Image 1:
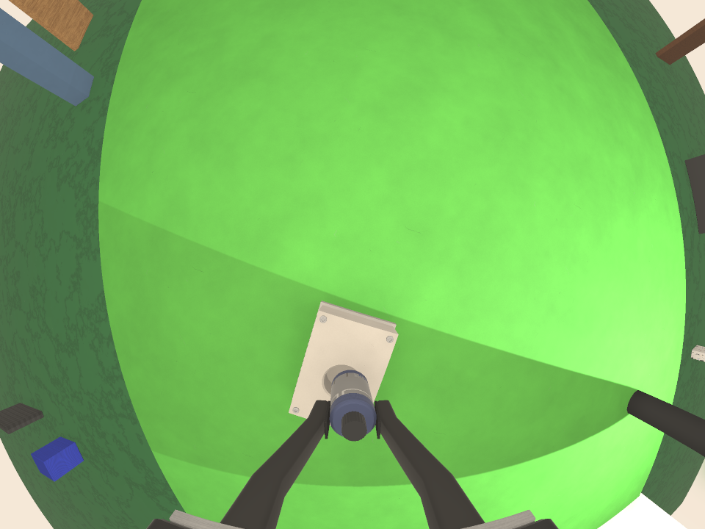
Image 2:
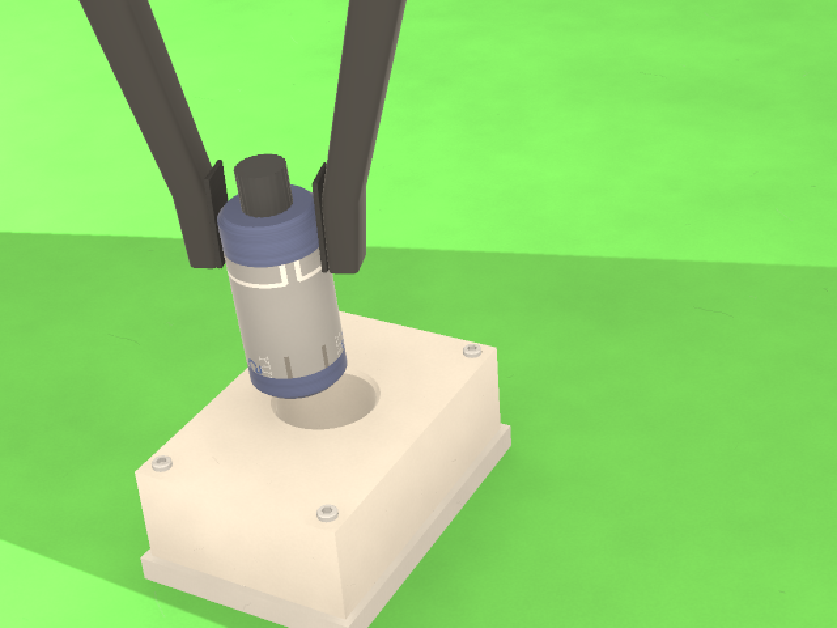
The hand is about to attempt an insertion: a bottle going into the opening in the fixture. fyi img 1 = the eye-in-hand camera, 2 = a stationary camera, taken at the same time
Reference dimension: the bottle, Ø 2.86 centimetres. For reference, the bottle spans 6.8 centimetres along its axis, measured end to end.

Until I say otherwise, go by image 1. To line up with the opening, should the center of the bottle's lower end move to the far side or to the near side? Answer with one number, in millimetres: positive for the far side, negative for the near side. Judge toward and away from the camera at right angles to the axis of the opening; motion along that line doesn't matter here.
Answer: +1.7

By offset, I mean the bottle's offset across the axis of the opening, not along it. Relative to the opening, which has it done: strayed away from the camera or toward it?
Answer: toward

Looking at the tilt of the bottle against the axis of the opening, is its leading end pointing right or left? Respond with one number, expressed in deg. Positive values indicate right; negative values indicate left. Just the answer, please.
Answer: -3

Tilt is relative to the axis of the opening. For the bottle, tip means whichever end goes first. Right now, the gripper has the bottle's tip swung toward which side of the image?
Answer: Left

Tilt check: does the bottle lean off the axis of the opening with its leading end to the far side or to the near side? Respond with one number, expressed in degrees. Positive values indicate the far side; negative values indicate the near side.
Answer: +1
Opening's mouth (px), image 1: (341, 382)
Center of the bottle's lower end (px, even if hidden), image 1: (349, 385)
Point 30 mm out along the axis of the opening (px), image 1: (340, 399)
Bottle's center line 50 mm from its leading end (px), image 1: (352, 416)
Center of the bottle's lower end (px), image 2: (299, 374)
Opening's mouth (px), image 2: (325, 397)
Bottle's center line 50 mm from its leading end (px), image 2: (271, 225)
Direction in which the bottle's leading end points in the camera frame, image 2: [0.12, 0.84, 0.53]
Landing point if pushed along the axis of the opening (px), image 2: (302, 398)
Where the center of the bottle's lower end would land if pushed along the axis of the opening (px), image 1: (349, 381)
